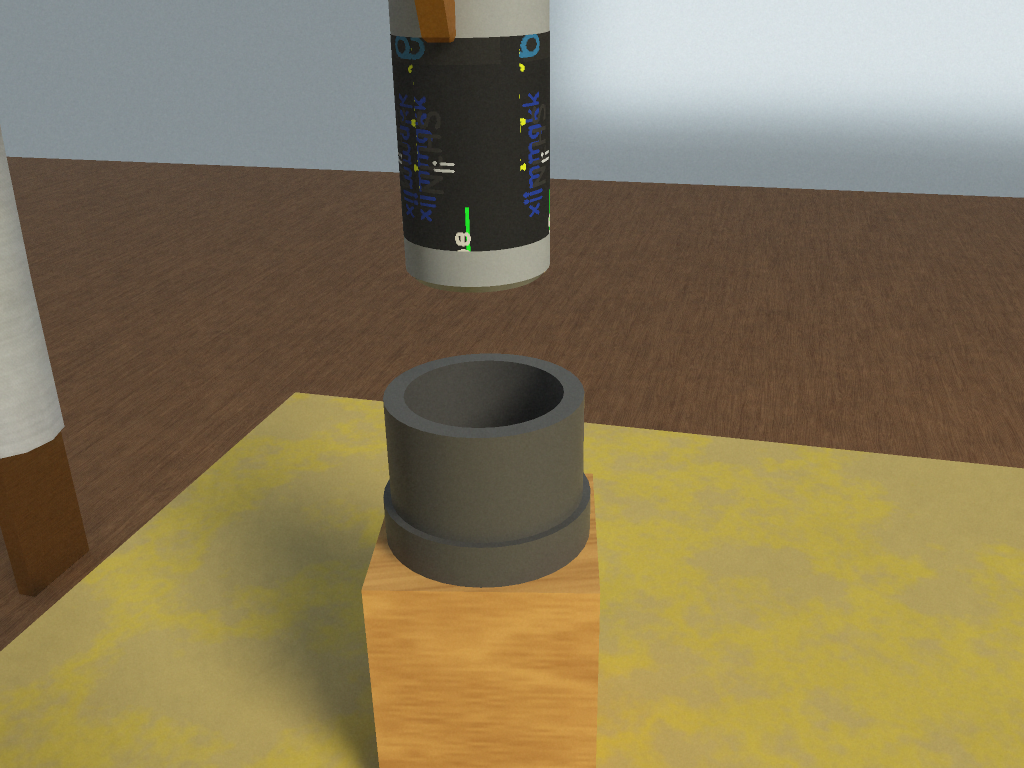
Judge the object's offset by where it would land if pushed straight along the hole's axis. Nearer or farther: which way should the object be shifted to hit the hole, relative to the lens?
Nearer
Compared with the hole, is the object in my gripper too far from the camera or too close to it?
It's too far from the camera.
